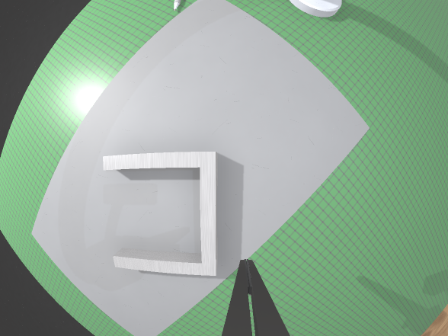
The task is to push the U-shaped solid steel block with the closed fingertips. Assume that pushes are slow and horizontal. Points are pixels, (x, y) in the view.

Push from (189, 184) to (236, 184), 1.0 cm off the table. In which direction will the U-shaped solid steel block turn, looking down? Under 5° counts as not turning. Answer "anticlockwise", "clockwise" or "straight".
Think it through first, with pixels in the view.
In the view, it goes mostly right.
The center of mass is at (173, 214).
The push's line passes above the center of mass.
Pushing right, above the center of mass, turns it clockwise.
Answer: clockwise
